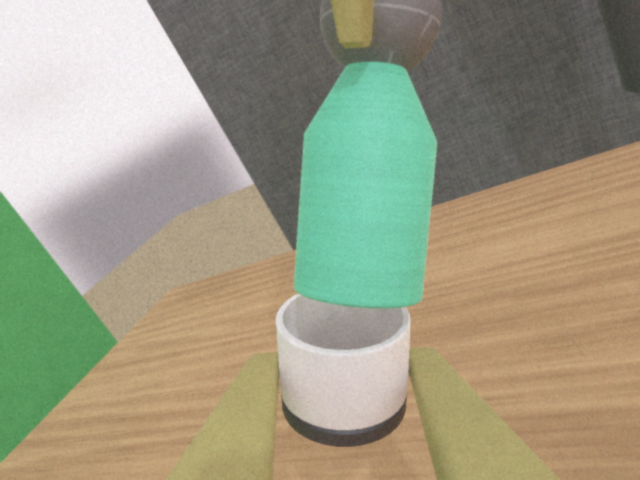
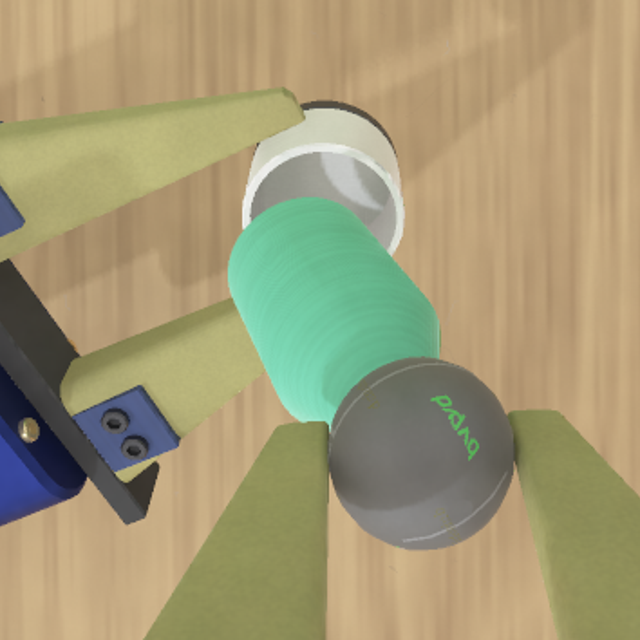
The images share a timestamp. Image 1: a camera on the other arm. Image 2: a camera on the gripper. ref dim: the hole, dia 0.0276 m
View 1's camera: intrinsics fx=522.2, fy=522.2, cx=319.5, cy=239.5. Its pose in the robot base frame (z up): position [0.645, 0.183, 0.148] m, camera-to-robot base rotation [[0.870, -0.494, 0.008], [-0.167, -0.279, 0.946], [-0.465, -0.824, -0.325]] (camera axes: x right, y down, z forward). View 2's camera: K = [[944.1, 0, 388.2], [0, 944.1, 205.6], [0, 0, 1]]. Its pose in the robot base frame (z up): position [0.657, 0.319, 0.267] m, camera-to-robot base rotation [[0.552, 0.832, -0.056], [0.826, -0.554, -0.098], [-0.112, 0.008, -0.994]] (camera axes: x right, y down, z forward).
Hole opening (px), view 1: (342, 314)
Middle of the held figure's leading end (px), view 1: (357, 293)
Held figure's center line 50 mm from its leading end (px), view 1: (377, 50)
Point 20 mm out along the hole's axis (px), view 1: (341, 233)
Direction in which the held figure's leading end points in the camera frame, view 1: [-0.07, 0.99, 0.10]
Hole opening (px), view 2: (323, 219)
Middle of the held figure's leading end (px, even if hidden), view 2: (301, 265)
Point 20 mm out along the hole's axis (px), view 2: (321, 271)
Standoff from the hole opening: 8.5 mm
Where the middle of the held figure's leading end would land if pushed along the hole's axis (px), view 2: (302, 243)
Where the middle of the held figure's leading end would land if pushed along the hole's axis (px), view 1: (357, 328)
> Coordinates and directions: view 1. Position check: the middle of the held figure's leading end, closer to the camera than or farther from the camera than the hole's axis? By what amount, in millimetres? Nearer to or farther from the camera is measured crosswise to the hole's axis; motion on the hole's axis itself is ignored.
Closer, 5.6 mm
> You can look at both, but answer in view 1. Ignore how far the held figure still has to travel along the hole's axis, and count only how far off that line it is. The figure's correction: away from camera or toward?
Away from the camera.
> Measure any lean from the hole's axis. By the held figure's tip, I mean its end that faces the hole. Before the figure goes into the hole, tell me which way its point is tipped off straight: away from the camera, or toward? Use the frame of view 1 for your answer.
Toward
